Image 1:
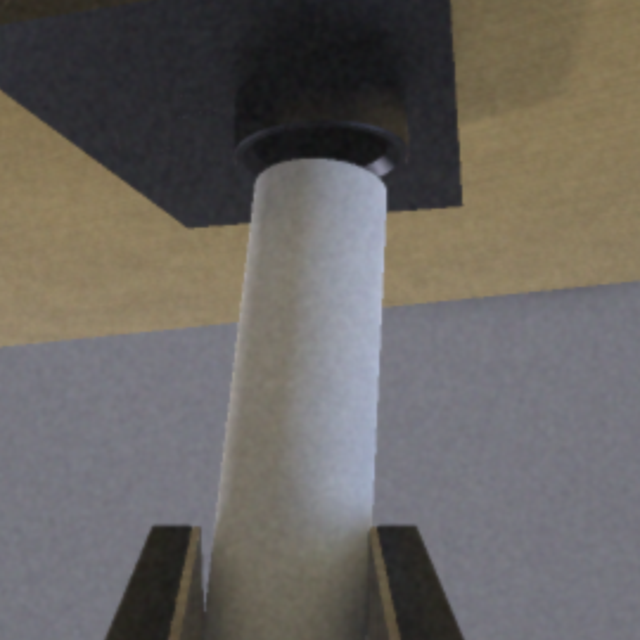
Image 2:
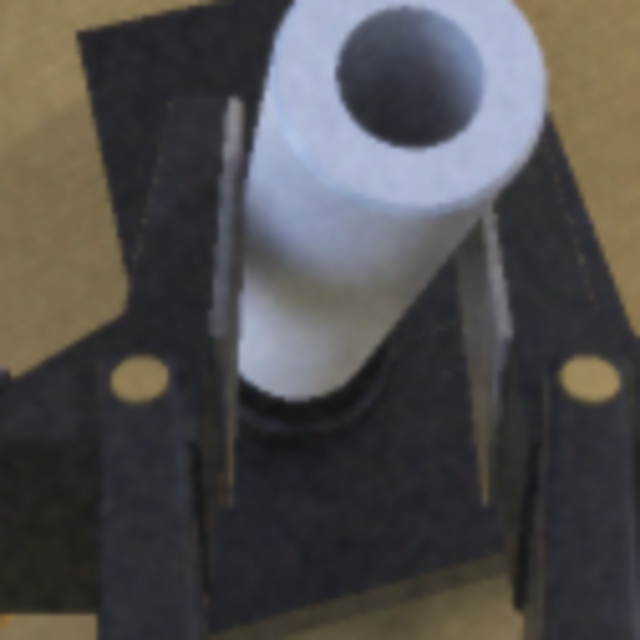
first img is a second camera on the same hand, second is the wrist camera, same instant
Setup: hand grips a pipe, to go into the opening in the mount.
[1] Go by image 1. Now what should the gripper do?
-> Swing the pipe's back end 5° to the right and 8° further from the camera, pivoting on its tip. Then guide it straight in.
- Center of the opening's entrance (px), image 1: (320, 160)
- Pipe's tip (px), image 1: (320, 192)
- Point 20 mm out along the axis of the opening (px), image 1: (322, 273)
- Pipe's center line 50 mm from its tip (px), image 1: (295, 496)
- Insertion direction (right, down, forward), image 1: [0.00, -0.98, 0.22]
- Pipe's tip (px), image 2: (297, 318)
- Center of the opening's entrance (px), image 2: (297, 330)
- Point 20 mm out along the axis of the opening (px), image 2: (296, 284)
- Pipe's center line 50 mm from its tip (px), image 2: (334, 240)
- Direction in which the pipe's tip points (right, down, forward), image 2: [-0.09, 0.40, 0.91]
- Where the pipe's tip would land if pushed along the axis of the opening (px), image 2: (297, 331)
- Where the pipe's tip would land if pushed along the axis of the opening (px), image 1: (320, 160)

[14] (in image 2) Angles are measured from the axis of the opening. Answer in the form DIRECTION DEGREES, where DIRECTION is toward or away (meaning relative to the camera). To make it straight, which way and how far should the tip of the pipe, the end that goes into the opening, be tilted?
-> toward 8

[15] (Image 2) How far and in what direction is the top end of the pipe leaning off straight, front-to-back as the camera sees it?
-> 8° toward the camera

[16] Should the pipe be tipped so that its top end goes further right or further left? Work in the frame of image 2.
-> left

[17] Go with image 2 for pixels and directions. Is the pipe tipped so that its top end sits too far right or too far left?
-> right
